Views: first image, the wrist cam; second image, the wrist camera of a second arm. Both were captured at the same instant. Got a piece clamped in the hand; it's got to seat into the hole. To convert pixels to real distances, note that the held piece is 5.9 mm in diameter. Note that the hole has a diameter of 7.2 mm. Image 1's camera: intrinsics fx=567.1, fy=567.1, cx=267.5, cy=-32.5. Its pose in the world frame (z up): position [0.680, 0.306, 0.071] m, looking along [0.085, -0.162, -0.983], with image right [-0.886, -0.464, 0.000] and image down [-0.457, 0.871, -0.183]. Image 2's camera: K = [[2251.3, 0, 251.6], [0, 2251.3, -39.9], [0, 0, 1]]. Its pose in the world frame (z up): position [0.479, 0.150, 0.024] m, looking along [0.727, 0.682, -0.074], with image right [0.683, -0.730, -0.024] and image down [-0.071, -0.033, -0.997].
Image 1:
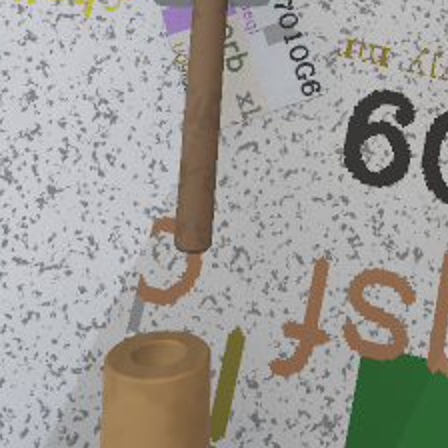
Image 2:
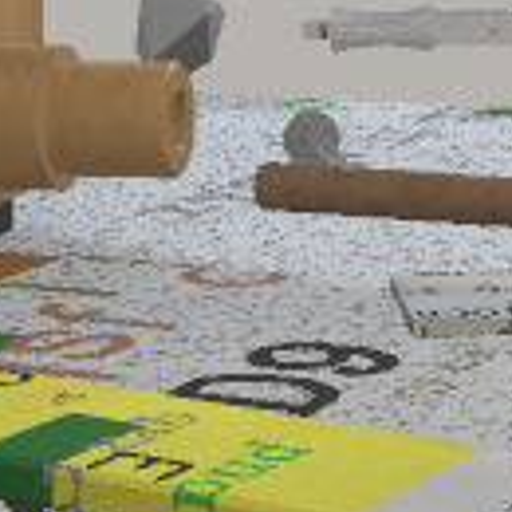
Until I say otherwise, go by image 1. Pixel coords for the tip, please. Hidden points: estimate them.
(192, 249)

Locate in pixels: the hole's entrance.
(158, 352)

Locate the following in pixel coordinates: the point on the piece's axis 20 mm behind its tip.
(202, 116)

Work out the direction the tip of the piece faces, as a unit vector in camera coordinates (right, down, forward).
[-0.05, 0.98, -0.21]

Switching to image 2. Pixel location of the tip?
(259, 185)

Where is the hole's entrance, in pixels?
(179, 119)

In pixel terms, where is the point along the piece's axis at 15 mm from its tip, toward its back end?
(378, 193)

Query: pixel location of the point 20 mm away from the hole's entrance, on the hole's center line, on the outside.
(335, 122)

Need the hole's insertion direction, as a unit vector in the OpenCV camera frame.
[-0.96, 0.00, 0.27]

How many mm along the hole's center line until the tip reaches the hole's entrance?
11 mm

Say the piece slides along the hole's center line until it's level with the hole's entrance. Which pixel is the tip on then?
(172, 183)

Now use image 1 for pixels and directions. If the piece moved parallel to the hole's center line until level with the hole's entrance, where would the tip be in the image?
(190, 328)

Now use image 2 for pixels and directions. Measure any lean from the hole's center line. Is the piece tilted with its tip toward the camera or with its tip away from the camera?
It's tilted 2.6° with its tip away from the camera.

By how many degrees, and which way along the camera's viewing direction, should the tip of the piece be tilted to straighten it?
2.6° toward the camera

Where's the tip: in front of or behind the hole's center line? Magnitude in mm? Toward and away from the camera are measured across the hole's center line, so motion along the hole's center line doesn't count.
2 mm in front

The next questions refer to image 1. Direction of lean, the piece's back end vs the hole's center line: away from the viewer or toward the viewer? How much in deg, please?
1.4° away

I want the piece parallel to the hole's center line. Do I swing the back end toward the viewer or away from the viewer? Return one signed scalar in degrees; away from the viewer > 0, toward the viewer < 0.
-1.4
